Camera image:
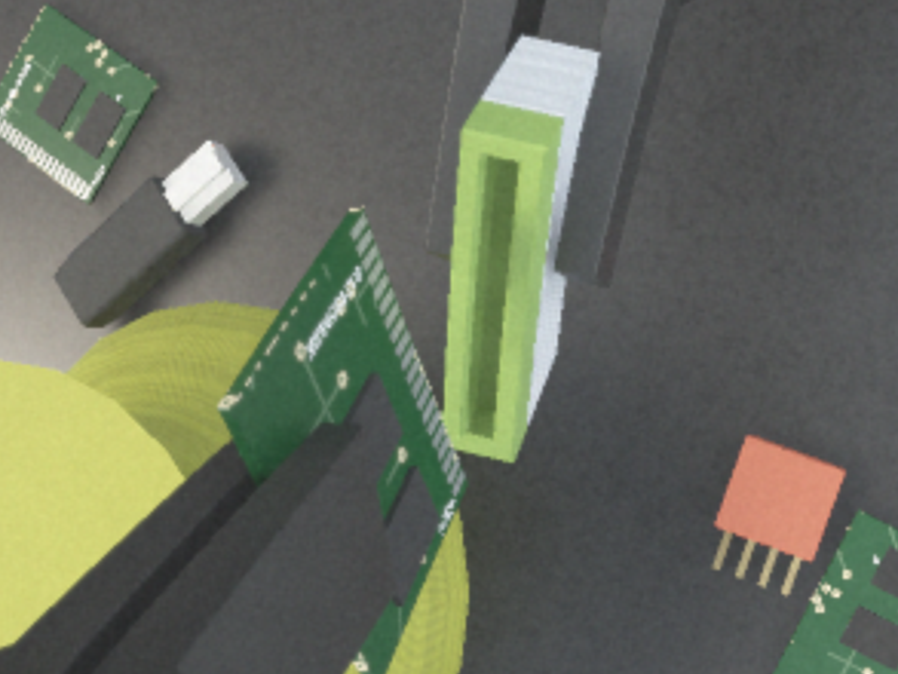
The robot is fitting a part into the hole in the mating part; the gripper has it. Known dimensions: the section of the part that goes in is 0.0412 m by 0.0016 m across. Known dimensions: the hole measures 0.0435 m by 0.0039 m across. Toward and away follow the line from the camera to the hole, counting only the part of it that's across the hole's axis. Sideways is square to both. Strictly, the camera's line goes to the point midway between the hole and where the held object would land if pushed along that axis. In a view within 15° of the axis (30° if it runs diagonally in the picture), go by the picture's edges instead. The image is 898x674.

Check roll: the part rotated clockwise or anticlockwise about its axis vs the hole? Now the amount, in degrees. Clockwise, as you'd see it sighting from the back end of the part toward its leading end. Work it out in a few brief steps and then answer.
Across its leading end, its midline runs from [406, 354] to [418, 354]
Matched to the hole, that would run from [406, 353] to [418, 356]
So it's rolled about 20° anticlockwise
=> 20° anticlockwise
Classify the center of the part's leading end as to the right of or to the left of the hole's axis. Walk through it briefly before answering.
Leading end at [412, 354], hole at [487, 312]
Gap along the axis ≈ 10.1 mm
Pushed straight in, it lands at [439, 302]
Its miss has a component of 47.9 px to the left
Scale that way ≈ 8.16 px/mm
Offset = 47.9 / 8.16 = 5.9 mm
=> left
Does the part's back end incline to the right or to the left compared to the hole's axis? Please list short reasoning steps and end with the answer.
Leading end at [412, 354]
10 mm back along its center line: [380, 412]
If it were straight, that would be at [384, 412]
The difference has a component of 2.9 px to the left
At about 8.85 px/mm, that's 2.9 / 8.85 = 0.3 mm
Its back end leans asin(0.3 / 10) = 2° that way, so its leading end points to the right
=> left
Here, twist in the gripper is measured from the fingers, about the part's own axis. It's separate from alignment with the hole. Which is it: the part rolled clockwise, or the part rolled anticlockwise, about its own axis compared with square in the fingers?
anticlockwise
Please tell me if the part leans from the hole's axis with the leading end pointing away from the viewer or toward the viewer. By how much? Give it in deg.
2° toward
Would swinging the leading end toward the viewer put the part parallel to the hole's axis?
no
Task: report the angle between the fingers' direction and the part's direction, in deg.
15
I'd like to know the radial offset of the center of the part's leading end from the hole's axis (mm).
6.2
